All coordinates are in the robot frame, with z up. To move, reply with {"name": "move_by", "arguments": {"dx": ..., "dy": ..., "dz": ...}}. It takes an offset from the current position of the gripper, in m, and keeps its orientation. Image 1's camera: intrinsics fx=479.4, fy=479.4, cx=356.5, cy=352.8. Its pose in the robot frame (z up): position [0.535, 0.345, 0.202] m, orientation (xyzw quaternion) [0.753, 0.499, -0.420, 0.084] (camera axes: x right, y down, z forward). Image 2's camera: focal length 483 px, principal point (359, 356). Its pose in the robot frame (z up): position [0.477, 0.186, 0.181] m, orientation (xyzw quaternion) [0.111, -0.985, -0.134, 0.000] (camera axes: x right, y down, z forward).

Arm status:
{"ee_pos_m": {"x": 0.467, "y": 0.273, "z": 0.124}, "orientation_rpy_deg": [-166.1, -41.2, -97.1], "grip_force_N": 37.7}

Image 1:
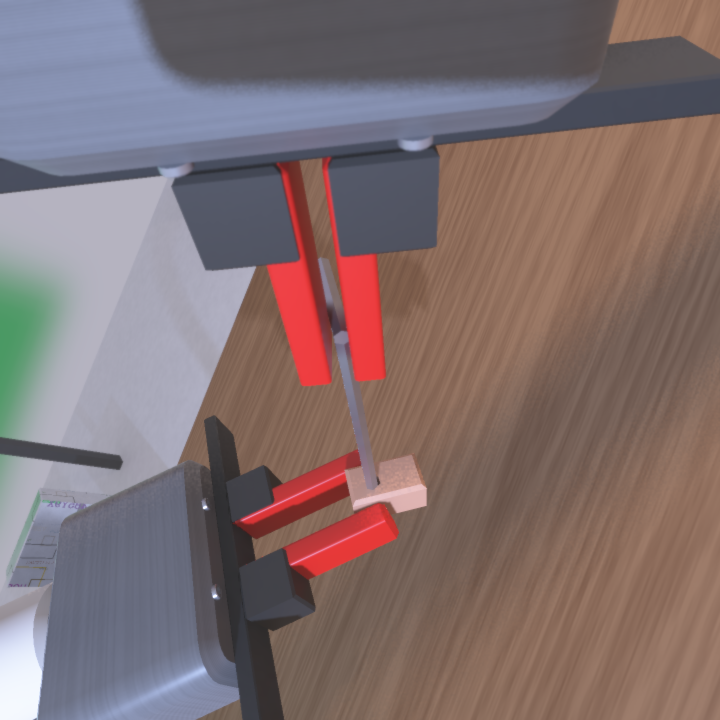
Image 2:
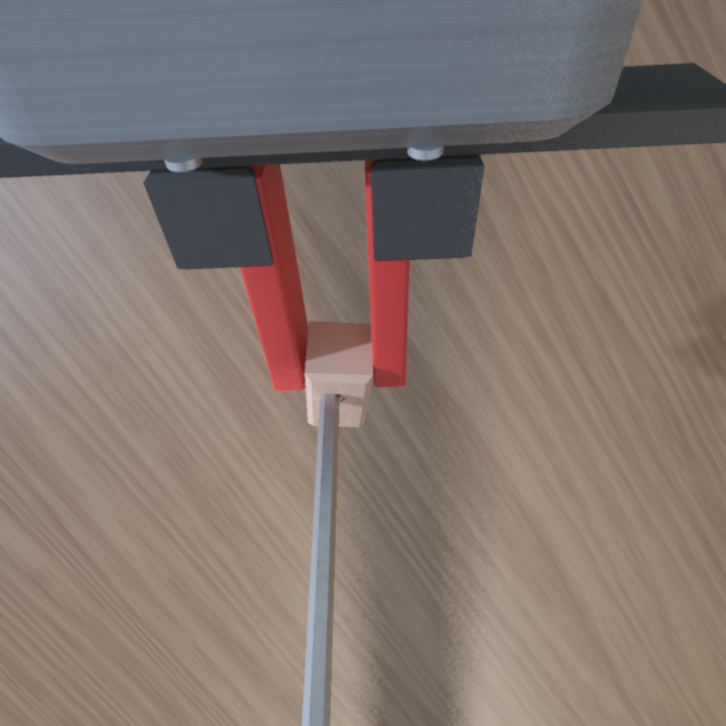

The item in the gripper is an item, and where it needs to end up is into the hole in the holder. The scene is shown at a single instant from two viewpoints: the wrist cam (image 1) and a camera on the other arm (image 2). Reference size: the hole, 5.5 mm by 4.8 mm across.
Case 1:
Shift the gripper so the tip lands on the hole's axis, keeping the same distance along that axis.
{"name": "move_by", "arguments": {"dx": -0.001, "dy": 0.000, "dz": -0.001}}
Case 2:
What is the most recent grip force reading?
37.7 N
